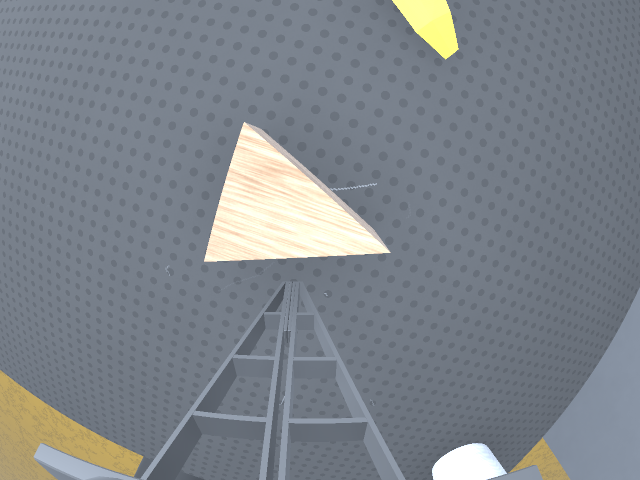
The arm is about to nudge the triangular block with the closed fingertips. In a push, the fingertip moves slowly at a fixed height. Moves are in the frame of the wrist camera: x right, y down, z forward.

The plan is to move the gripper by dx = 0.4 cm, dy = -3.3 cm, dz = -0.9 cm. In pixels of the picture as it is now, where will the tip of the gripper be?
(301, 211)

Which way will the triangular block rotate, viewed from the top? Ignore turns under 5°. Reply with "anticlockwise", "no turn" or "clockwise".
anticlockwise

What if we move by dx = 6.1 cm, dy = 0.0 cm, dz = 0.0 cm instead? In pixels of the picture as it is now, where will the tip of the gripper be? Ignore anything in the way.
(425, 285)
